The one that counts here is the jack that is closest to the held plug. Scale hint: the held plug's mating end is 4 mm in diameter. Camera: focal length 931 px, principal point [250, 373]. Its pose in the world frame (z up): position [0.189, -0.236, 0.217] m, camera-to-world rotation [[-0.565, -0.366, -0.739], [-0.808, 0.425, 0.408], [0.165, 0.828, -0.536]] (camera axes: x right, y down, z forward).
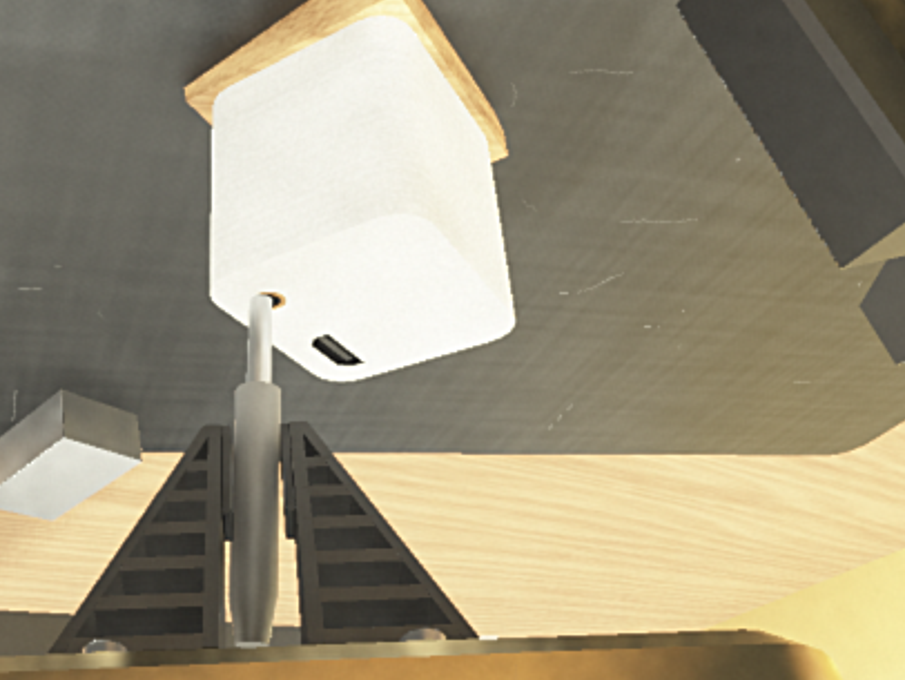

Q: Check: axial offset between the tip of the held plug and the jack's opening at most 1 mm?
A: yes

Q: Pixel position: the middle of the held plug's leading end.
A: [260, 298]

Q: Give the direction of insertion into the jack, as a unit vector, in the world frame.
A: [0.00, -0.19, -0.98]

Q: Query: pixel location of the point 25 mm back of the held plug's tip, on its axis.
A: [257, 430]

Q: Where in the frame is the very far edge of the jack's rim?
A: [269, 307]

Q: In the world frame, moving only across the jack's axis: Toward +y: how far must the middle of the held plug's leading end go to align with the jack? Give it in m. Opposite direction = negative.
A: 0.000

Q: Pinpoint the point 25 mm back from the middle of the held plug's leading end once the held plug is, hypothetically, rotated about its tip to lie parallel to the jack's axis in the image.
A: [262, 430]

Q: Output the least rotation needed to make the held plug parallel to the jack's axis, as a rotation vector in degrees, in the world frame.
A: [2, -1, 0]

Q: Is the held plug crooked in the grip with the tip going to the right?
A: yes

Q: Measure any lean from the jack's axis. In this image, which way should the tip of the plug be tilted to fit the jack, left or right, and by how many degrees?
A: Left, 2.0 degrees

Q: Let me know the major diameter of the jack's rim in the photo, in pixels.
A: 25

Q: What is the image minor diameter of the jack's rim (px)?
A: 13

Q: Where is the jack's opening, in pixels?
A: [268, 300]

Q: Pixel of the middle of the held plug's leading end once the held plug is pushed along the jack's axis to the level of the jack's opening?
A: [260, 297]

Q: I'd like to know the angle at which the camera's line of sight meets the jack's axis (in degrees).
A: 58.9

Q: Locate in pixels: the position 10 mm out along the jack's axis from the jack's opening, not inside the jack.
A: [269, 351]

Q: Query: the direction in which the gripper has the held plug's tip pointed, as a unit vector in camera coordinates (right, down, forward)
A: [0.03, -0.89, 0.45]

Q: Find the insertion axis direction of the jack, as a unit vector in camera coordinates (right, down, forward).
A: [-0.01, -0.89, 0.45]
